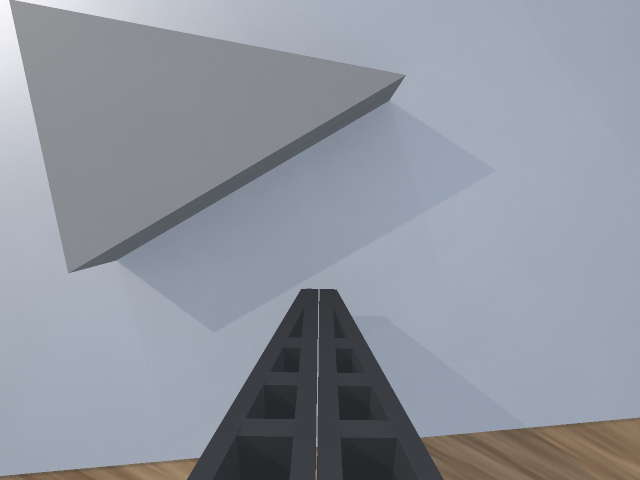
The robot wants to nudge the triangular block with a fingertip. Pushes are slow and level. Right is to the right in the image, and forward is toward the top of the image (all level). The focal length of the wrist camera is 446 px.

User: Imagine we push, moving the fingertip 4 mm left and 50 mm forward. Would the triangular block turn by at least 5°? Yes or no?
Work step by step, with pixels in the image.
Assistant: The push goes from [318, 305] to [297, 62].
In the image, it goes mostly up.
The center of mass is at [177, 127].
The push's line passes right of the center of mass.
Pushing up, right of the center of mass, turns it counterclockwise.
Answer: Yes
